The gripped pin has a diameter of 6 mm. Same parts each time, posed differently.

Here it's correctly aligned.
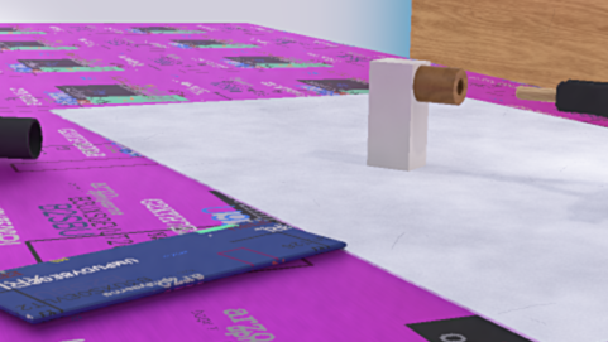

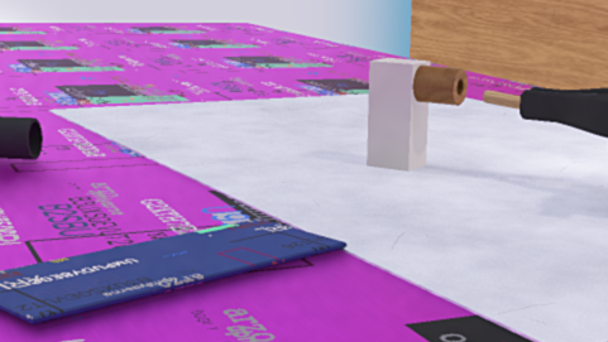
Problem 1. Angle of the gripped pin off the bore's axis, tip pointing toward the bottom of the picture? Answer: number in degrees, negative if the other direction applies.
-5
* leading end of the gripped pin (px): (484, 96)
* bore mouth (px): (460, 87)
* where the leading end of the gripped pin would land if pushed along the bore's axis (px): (462, 93)
